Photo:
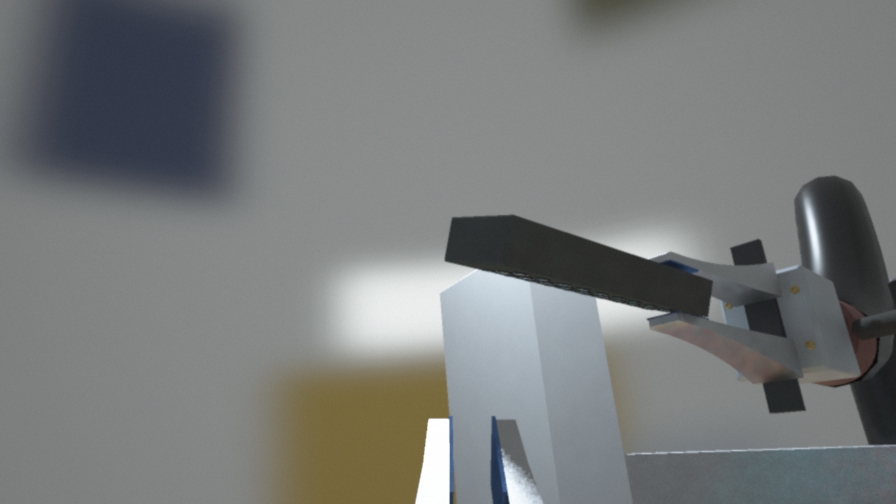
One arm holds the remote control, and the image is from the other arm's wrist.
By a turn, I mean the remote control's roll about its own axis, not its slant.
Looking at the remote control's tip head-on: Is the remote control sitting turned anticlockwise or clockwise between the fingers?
clockwise

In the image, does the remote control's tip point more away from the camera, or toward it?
toward

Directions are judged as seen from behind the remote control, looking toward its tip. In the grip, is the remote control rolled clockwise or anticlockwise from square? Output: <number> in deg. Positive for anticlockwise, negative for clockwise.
20

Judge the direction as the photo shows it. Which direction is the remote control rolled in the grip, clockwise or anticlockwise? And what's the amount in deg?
20° clockwise

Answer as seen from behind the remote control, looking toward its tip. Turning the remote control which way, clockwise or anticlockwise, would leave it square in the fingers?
clockwise
